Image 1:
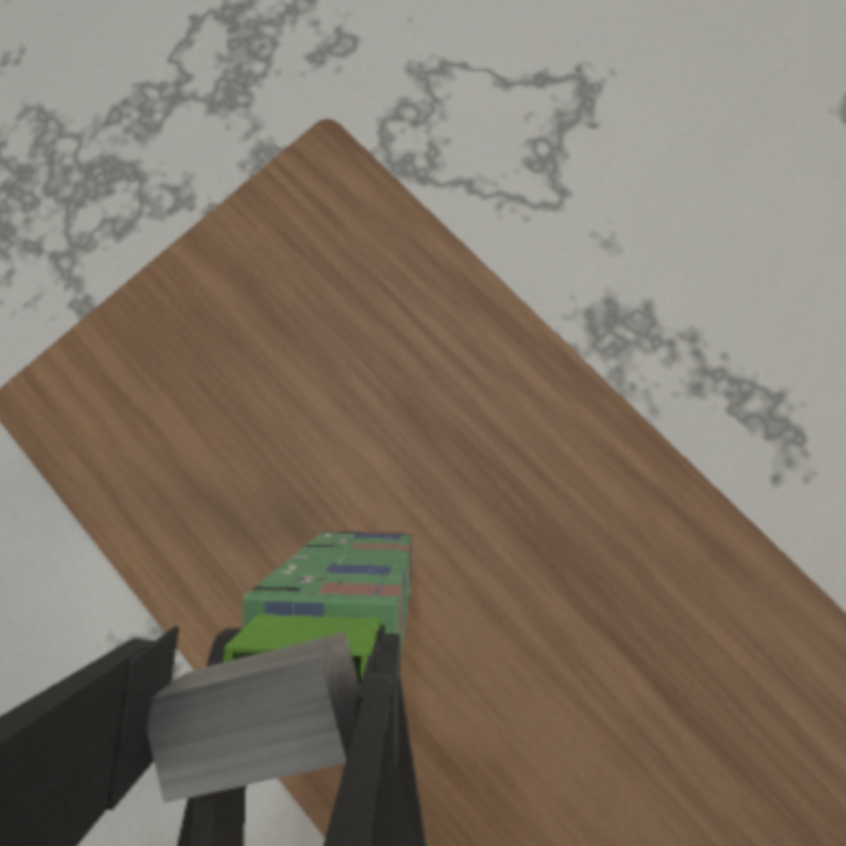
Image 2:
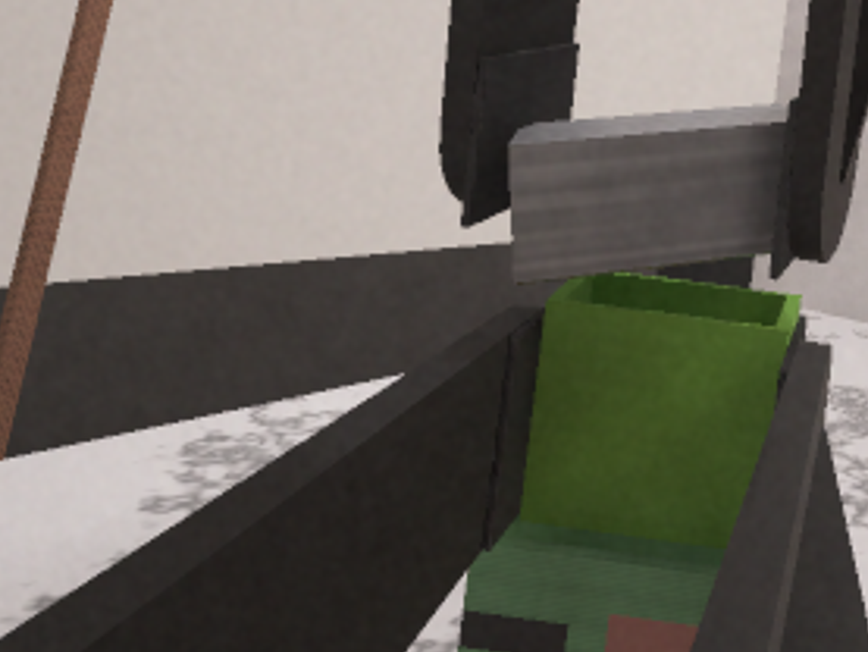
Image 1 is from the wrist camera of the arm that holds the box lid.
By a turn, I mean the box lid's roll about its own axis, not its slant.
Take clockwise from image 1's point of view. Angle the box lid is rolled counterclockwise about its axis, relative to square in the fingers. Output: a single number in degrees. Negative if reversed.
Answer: 24
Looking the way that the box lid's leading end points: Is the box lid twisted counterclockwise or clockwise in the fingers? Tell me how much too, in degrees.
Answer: 24 degrees counterclockwise
